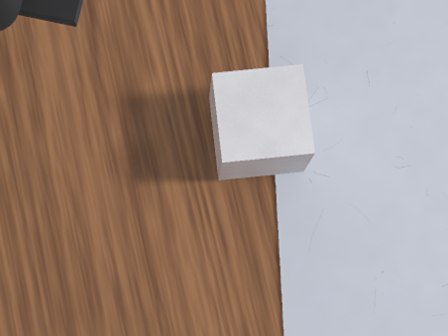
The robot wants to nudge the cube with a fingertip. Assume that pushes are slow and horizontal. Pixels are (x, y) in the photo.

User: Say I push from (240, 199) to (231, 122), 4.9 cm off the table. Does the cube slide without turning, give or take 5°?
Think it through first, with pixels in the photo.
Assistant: In the photo, it goes mostly up.
The center of mass is at (259, 124). Projected to the push's height, it's at (262, 115).
The push's line passes left of the center of mass.
Pushing up, left of the center of mass, turns it clockwise.
Answer: No
